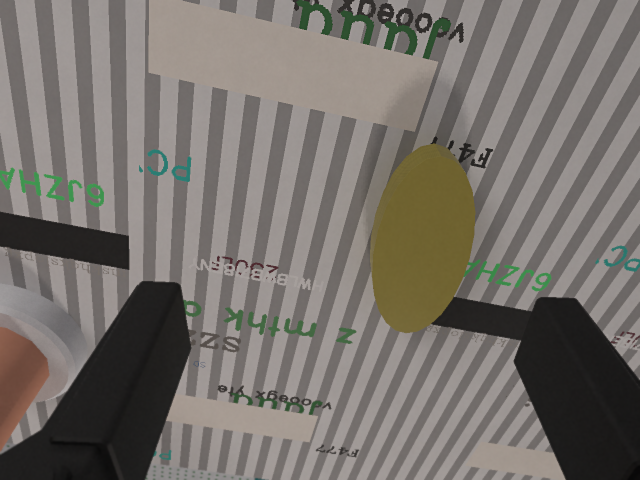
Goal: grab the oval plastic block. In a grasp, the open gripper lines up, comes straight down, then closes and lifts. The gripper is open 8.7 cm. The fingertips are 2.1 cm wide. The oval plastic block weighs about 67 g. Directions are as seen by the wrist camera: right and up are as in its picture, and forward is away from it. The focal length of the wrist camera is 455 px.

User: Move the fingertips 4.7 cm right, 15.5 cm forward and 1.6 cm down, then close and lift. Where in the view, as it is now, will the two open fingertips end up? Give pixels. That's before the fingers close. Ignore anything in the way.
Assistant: (341, 300) and (487, 306)

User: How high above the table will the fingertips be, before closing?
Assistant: 0.6 cm

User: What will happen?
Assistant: It's held firmly, and lifts cleanly.

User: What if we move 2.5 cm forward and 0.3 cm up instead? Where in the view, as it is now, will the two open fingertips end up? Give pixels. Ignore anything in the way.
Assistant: (210, 295) and (487, 306)

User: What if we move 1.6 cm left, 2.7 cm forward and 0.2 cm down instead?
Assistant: (162, 310) and (435, 321)
